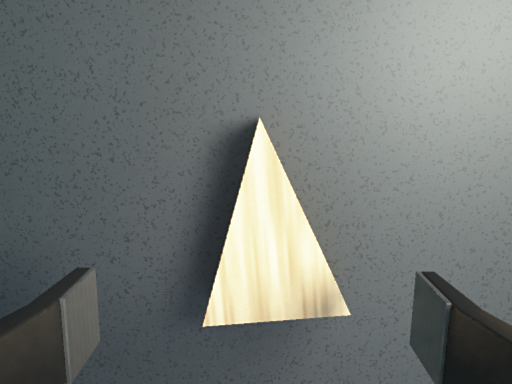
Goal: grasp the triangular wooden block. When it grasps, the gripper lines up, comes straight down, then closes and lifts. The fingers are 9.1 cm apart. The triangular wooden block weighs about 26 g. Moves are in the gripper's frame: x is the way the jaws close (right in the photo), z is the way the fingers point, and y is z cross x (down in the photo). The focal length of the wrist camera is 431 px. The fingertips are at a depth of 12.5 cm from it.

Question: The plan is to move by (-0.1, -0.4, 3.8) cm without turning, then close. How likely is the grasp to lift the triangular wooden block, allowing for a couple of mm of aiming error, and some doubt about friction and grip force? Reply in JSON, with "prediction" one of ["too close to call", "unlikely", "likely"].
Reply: {"prediction": "likely"}
